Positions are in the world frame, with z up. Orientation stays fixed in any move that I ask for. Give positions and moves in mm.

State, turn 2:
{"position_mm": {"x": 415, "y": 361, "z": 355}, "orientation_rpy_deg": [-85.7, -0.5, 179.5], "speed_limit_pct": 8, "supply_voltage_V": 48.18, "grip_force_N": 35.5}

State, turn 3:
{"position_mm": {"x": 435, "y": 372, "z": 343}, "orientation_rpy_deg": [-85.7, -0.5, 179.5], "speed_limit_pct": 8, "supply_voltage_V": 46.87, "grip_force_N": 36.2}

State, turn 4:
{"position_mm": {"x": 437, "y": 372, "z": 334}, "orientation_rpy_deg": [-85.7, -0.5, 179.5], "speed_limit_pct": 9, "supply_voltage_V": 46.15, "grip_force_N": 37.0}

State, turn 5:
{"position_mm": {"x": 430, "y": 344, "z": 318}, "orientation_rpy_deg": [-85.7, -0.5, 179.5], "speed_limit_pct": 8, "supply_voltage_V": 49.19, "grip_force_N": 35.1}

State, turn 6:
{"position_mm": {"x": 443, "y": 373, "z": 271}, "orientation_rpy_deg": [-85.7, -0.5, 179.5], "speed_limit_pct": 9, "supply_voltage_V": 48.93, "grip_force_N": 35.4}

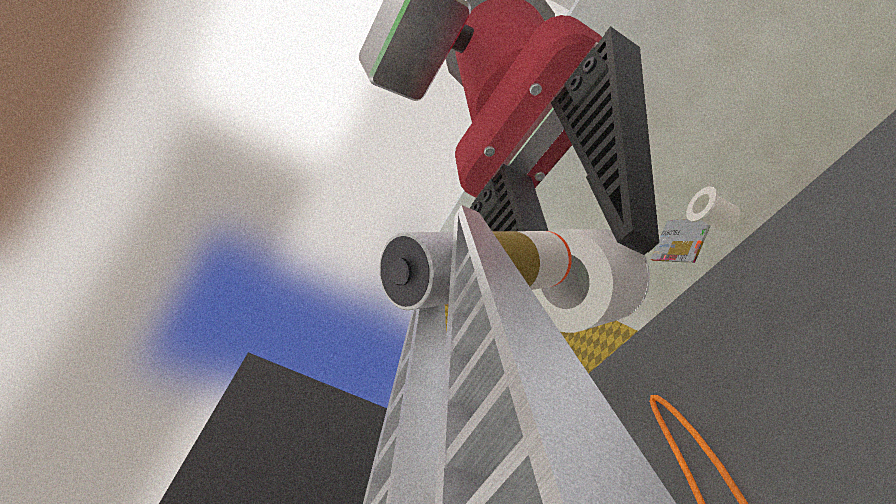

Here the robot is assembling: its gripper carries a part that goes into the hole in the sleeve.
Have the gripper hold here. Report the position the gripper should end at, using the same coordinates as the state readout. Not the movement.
{"x": 443, "y": 373, "z": 271}
